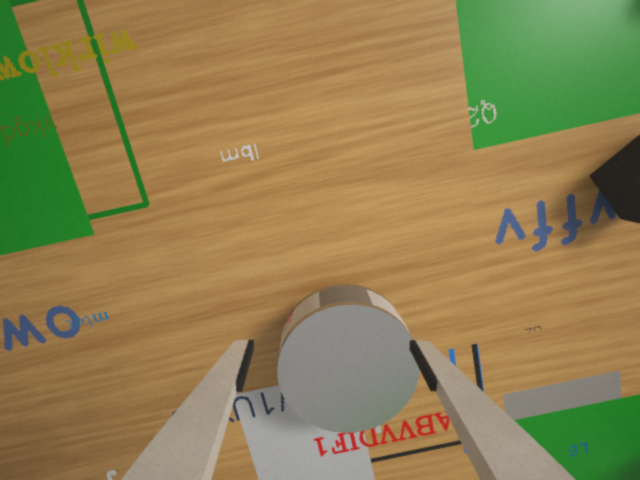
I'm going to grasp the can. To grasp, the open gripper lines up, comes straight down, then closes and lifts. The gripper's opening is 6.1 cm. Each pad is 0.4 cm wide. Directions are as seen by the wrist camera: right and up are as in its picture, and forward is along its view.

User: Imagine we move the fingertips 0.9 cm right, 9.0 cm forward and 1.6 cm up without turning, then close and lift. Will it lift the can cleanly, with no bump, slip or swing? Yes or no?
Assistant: No

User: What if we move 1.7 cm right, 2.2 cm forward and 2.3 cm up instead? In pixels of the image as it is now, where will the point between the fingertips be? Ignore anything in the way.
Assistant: (368, 280)

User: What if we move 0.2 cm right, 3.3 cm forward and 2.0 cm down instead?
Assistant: (334, 368)

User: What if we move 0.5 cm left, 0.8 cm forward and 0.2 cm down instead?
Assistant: (318, 343)

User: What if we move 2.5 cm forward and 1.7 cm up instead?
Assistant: (330, 291)

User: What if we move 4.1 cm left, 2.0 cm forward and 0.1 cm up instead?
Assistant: (238, 330)

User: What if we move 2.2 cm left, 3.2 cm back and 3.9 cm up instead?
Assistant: (264, 246)

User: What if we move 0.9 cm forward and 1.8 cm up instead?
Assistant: (331, 294)
